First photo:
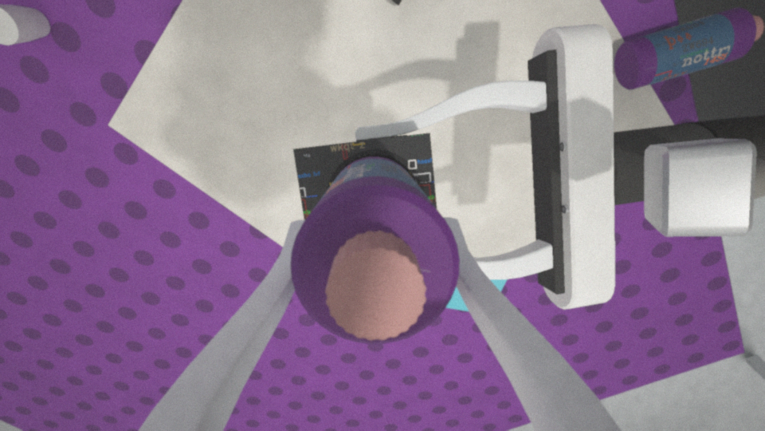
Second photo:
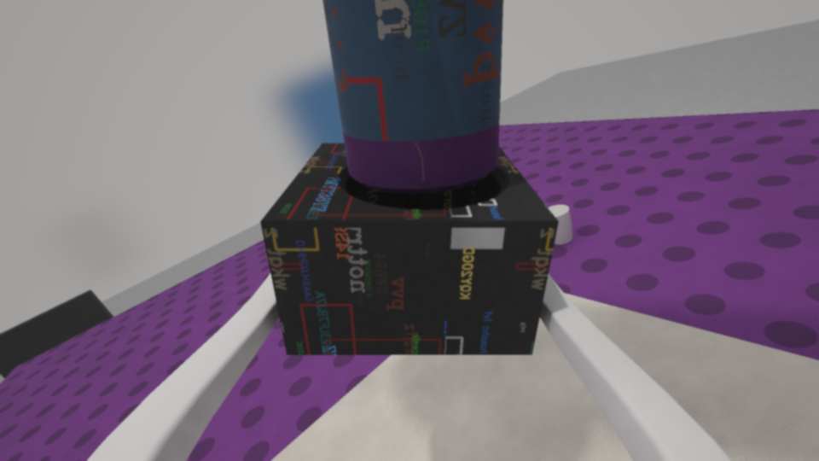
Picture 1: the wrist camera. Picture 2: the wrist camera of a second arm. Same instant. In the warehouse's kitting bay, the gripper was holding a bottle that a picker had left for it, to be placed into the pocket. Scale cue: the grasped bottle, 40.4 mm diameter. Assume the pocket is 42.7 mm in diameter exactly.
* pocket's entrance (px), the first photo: [375, 199]
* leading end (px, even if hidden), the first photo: [374, 200]
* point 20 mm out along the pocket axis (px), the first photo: [375, 205]
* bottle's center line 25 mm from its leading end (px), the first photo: [374, 212]
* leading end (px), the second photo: [423, 169]
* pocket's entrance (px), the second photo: [422, 175]
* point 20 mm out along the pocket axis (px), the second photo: [424, 99]
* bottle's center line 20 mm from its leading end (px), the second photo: [418, 93]
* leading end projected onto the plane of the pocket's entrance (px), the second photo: [422, 174]
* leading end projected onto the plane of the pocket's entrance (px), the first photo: [374, 199]
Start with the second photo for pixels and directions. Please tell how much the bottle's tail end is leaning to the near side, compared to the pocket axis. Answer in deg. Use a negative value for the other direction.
0
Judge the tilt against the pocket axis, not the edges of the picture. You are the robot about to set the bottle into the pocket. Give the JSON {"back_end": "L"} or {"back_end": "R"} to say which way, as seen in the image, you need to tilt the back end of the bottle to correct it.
{"back_end": "R"}
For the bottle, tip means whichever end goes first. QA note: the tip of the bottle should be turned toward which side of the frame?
Left
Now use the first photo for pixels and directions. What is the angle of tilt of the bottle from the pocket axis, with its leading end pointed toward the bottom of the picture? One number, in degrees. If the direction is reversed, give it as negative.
-4
